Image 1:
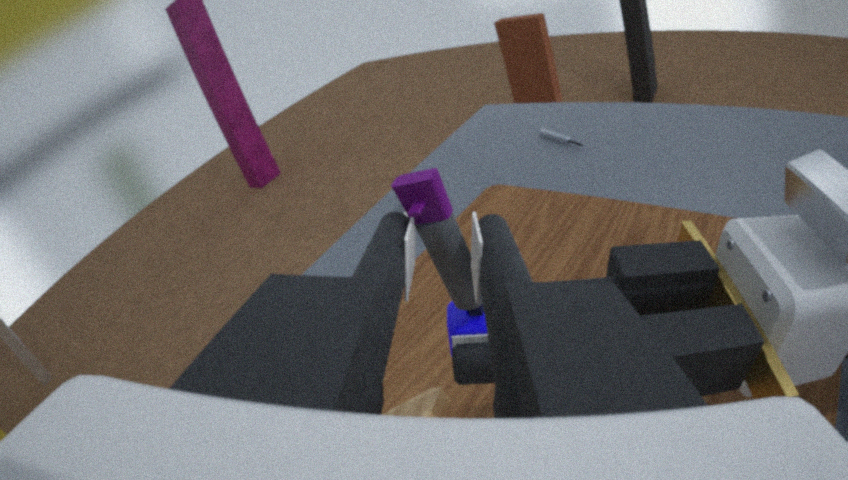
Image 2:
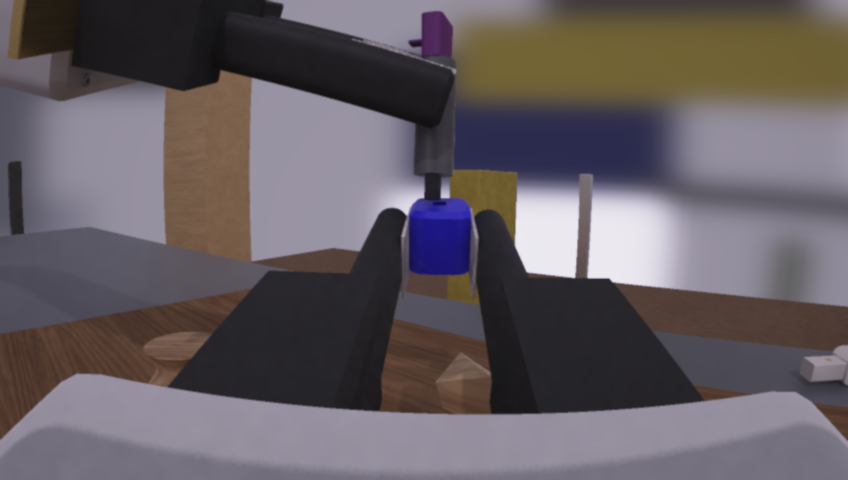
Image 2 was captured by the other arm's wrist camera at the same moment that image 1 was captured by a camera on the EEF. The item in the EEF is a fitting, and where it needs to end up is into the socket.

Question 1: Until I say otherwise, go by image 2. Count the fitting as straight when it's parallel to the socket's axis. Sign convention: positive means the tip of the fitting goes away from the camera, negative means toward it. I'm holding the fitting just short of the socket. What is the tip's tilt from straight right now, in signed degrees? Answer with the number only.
-16

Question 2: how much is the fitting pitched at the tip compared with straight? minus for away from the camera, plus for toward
+16°

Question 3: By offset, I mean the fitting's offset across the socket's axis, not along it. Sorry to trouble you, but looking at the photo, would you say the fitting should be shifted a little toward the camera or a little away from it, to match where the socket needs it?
away

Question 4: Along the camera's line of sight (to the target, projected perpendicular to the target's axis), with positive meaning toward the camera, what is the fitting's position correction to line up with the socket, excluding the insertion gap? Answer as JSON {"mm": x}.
{"mm": -2.0}

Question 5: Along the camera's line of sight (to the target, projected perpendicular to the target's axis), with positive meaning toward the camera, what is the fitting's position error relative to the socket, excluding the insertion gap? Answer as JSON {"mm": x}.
{"mm": 2.0}

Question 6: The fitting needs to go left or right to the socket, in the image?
Right
